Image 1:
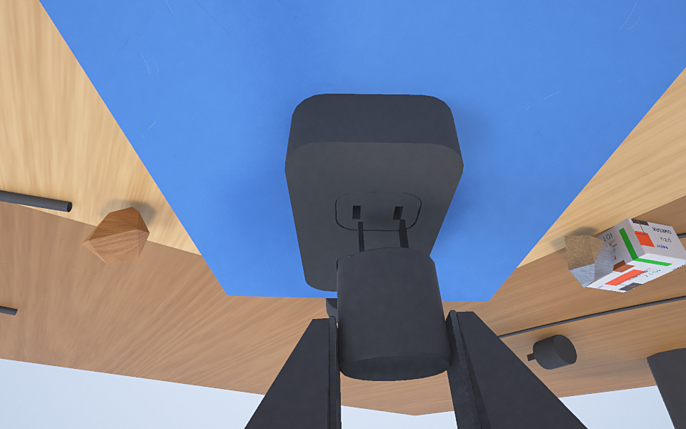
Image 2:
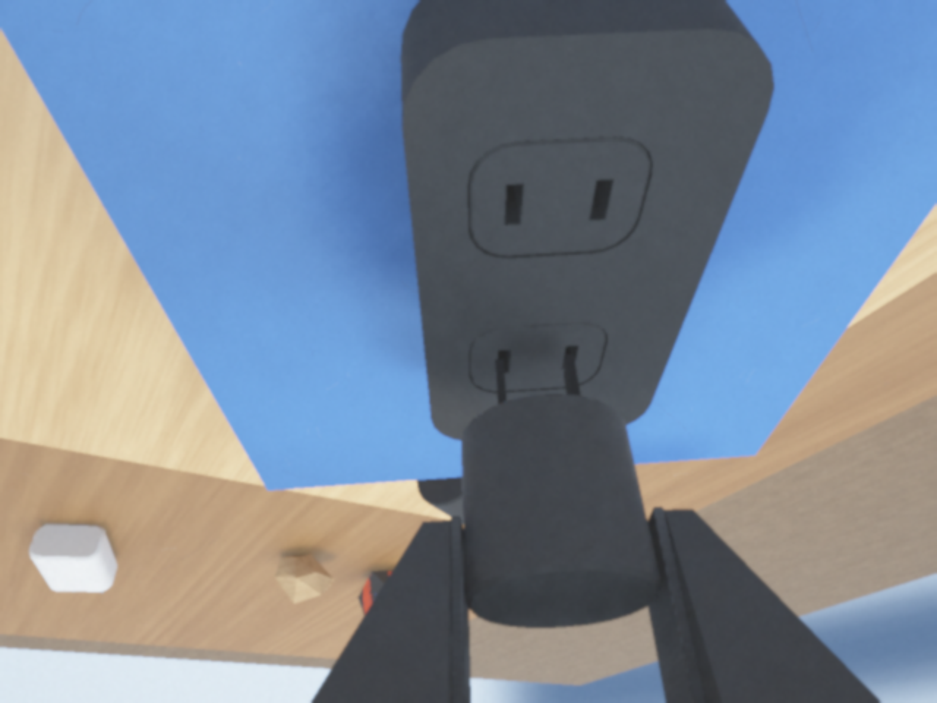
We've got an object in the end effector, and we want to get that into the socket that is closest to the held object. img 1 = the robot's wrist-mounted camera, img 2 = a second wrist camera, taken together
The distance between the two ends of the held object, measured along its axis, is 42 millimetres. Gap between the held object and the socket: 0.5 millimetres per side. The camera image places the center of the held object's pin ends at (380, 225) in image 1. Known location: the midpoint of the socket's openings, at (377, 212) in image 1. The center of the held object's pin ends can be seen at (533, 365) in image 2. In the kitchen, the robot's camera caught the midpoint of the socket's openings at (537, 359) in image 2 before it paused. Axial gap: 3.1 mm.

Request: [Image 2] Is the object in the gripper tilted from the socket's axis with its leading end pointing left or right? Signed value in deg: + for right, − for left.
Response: +2

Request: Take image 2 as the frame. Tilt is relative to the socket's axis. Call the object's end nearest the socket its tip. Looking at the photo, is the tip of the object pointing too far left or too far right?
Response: It's pointing too far right.

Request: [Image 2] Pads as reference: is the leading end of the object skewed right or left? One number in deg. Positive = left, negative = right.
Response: +1

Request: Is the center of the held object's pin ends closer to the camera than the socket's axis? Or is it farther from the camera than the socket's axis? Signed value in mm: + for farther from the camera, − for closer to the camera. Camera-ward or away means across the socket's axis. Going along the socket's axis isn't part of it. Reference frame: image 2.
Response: -2.5

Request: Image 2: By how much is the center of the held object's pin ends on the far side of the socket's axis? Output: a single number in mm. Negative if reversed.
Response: -2.5

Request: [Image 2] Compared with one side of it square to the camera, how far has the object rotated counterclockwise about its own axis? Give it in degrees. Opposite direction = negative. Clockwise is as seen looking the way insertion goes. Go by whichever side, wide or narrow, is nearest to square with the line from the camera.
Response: -5
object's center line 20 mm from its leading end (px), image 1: (386, 285)
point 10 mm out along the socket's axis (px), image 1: (378, 240)
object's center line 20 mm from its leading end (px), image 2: (545, 462)
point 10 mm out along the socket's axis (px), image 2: (544, 403)
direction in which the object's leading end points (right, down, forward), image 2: [-0.03, -0.78, 0.62]
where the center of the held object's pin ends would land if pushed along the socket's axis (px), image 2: (531, 352)
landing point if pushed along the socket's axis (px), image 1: (380, 217)
